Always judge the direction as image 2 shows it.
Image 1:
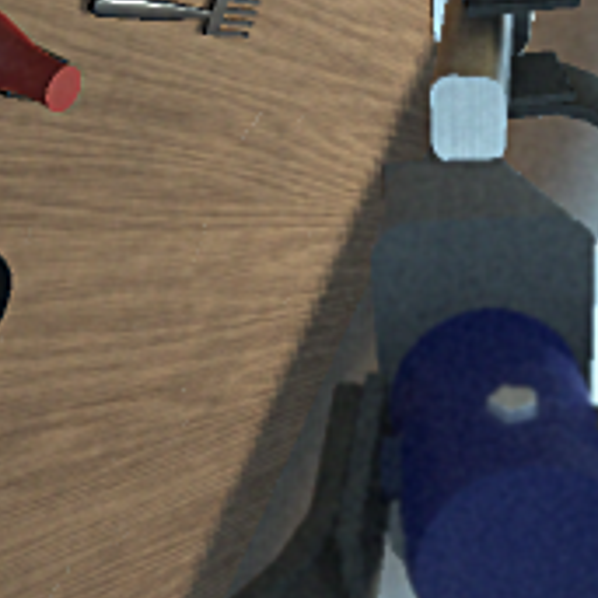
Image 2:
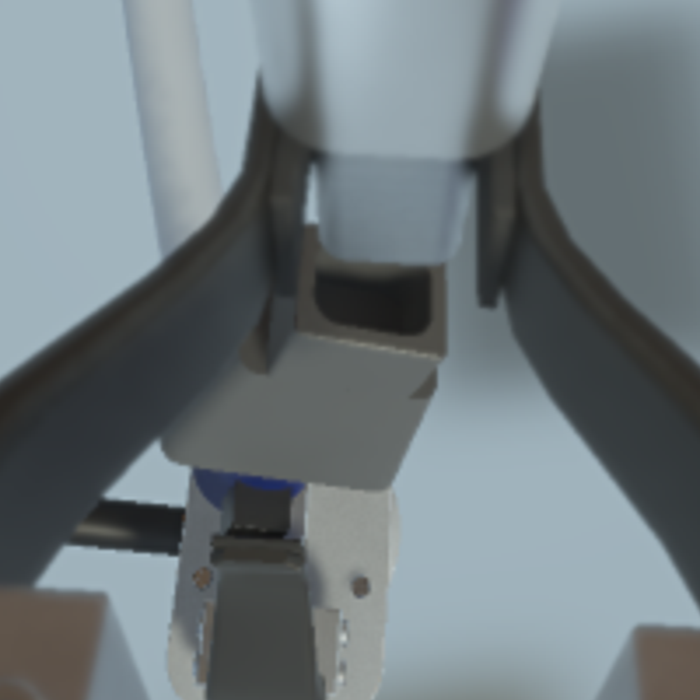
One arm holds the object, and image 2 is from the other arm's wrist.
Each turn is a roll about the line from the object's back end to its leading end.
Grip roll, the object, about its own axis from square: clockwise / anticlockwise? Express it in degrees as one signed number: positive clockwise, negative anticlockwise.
+1.6
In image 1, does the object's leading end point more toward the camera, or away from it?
Away
